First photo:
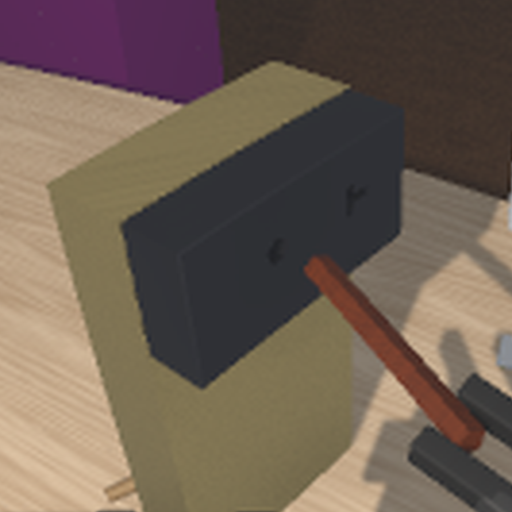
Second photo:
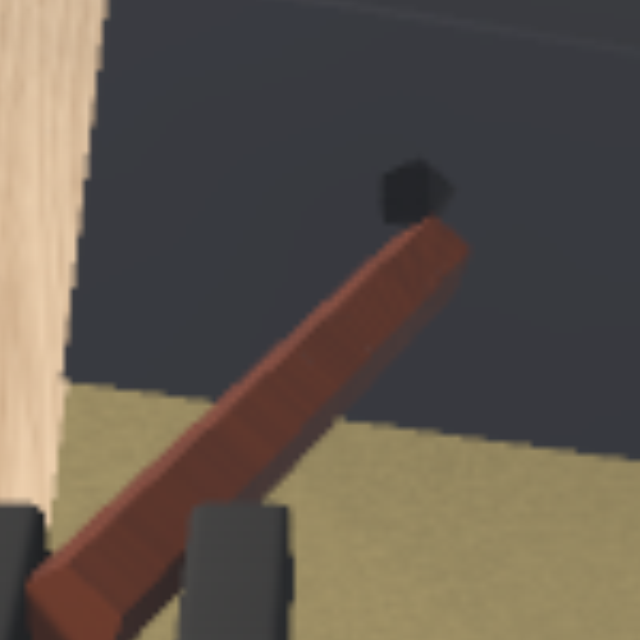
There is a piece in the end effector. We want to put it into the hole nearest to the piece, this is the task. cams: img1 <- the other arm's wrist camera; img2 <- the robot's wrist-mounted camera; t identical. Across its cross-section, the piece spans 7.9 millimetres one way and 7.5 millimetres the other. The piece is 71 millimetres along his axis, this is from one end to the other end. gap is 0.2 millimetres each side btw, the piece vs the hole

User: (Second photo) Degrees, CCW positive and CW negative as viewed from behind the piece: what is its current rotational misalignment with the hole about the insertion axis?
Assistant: 10°

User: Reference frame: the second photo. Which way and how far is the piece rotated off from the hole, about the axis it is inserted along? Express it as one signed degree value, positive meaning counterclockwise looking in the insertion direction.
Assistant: +10°

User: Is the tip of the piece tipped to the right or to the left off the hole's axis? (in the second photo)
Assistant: right

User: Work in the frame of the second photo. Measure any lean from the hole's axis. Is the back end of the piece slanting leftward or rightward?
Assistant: It slants leftward.
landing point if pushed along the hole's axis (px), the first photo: [281, 248]

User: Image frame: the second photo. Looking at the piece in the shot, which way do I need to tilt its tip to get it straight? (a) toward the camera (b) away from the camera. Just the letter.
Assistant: a

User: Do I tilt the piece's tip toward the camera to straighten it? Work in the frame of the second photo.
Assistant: Yes.
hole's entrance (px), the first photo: [277, 251]
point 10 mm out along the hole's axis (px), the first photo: [305, 265]
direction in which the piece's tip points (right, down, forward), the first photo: [-0.44, -0.62, 0.65]
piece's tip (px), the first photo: [317, 267]
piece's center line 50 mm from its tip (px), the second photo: [209, 479]
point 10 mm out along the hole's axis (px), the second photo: [417, 240]
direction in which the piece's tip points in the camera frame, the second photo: [0.35, -0.33, 0.88]
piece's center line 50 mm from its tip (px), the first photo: [418, 382]
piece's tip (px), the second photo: [432, 255]
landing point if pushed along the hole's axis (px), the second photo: [427, 198]
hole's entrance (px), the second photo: [414, 195]
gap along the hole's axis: 13 mm
